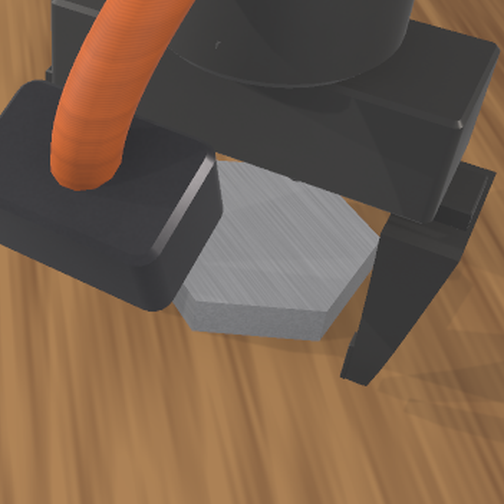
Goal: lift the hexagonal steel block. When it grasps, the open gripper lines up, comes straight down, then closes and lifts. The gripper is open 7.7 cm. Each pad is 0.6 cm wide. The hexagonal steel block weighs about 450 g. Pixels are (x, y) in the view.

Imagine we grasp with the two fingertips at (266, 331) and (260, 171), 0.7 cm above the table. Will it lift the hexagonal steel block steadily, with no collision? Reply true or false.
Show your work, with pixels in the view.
Way in: clear.
The fingers overlap it by 0.7 cm from their tips.
Width at the pads: 6.9 cm
Once gripped, the pads press on it head-on.
Weight: about 450 g
Center of mass: (256, 244), 0.3 cm horizontally from the middle of where it's gripped
The pads can hold that.
Answer: true
